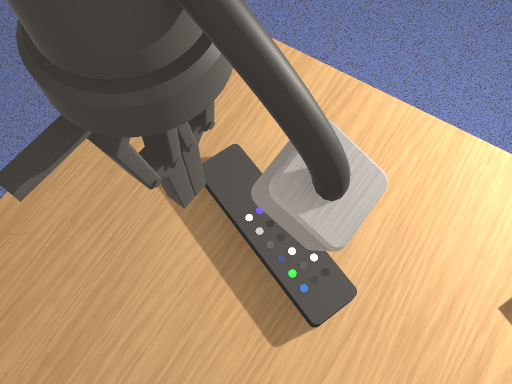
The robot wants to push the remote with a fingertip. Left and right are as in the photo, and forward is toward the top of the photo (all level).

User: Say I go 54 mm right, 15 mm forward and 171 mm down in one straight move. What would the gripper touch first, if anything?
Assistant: The remote
